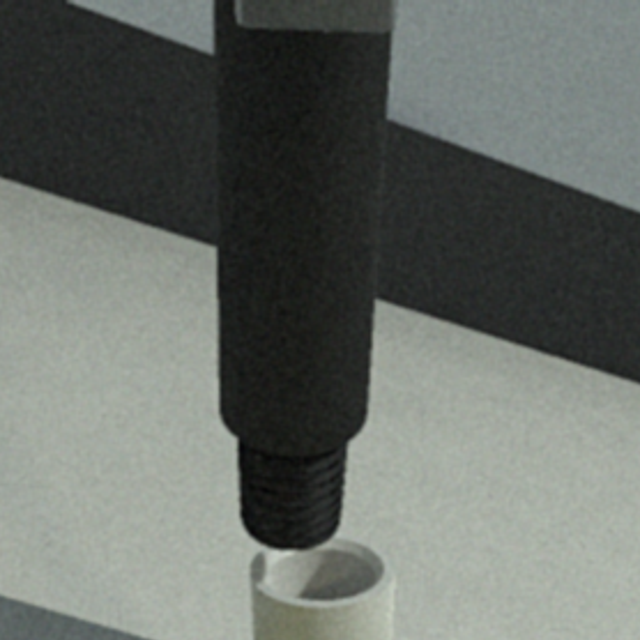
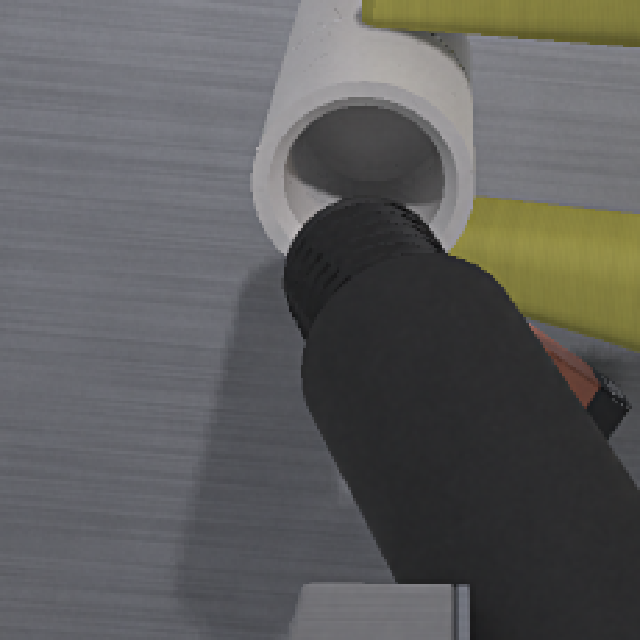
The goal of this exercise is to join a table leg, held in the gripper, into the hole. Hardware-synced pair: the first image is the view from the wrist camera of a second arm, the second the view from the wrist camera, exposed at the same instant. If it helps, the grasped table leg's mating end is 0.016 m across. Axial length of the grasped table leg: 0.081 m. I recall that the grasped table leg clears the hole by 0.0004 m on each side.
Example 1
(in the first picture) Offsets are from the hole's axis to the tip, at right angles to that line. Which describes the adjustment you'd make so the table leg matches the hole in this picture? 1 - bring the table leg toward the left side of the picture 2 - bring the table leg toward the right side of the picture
2

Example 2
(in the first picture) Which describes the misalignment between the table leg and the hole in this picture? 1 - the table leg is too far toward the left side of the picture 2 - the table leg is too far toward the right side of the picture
1

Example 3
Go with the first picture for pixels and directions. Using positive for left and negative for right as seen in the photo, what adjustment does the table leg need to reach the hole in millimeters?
-5 mm

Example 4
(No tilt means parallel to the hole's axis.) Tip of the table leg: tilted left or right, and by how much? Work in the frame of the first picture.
Left by 2°

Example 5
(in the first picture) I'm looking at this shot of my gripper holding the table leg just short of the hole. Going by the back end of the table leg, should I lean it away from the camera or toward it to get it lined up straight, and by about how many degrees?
Away from the camera, 16°

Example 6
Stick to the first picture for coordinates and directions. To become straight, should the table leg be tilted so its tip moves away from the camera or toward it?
It should be tilted so its tip moves toward the camera.

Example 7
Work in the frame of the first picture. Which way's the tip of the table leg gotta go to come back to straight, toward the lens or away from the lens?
Toward
